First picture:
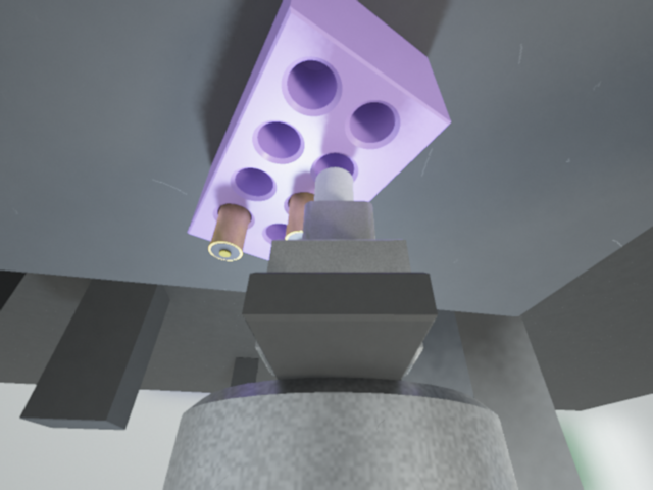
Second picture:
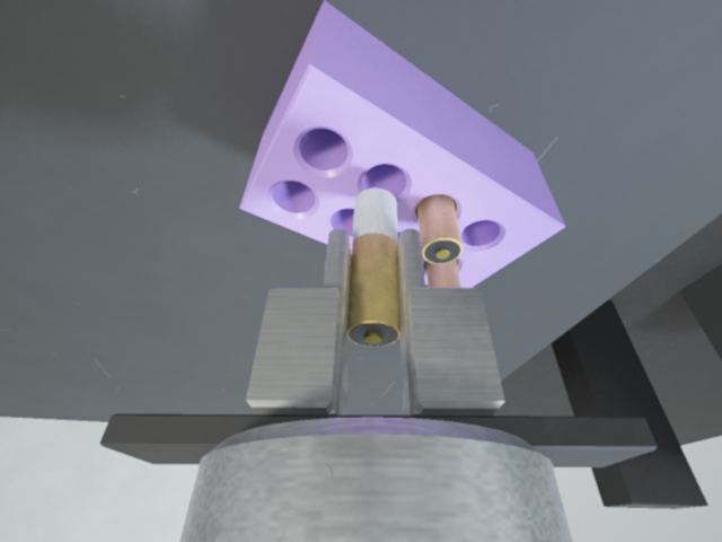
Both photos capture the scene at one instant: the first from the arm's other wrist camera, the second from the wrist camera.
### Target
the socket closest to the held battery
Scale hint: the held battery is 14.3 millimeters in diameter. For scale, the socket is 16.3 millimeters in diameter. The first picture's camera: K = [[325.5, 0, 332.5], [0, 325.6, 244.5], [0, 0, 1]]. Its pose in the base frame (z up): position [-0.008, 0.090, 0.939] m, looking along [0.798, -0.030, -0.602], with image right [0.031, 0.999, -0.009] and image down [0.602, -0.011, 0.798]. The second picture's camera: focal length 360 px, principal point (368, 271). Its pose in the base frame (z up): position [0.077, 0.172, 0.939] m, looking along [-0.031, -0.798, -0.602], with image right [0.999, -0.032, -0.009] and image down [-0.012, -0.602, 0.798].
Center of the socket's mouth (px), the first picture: (334, 172)
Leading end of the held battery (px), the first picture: (334, 182)
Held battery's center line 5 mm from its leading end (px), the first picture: (334, 191)
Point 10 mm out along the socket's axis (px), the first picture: (334, 189)
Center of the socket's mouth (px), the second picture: (384, 185)
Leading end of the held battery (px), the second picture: (375, 203)
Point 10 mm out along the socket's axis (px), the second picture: (385, 204)
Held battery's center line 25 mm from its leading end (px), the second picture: (374, 260)
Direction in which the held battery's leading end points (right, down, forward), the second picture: [0.02, -0.80, 0.60]
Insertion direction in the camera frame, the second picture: [0.01, -0.80, 0.60]
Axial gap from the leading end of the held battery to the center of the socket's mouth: 10 mm
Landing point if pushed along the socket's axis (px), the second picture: (375, 185)
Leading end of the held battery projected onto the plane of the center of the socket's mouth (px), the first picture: (334, 165)

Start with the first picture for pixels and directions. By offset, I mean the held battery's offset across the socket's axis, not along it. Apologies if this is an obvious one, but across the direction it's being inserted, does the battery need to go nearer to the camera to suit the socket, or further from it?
further

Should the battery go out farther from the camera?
Yes

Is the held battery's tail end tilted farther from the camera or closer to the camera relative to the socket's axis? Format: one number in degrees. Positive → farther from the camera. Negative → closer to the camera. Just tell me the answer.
-1
